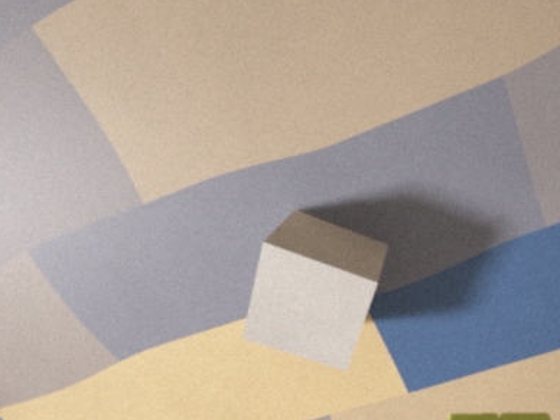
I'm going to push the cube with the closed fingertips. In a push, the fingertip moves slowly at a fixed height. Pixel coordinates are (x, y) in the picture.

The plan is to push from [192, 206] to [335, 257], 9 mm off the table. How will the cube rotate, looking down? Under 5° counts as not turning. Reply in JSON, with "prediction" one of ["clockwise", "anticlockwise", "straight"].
{"prediction": "clockwise"}
